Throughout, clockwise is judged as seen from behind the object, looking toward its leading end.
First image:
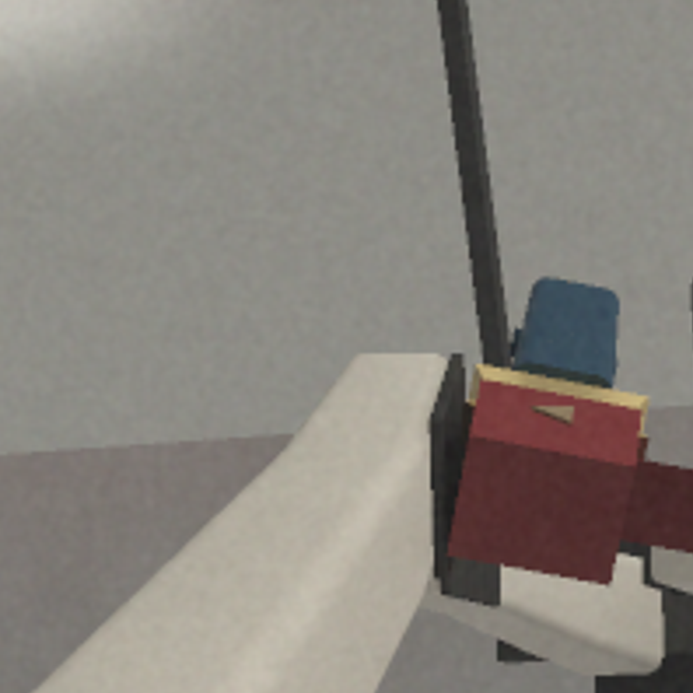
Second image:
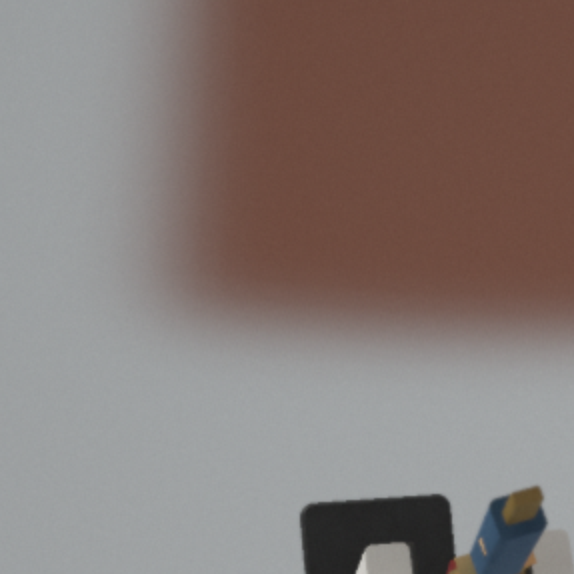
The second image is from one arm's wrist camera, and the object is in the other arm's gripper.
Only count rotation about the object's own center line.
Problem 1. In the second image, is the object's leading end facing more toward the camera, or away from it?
Toward

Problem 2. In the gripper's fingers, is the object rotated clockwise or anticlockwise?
Clockwise
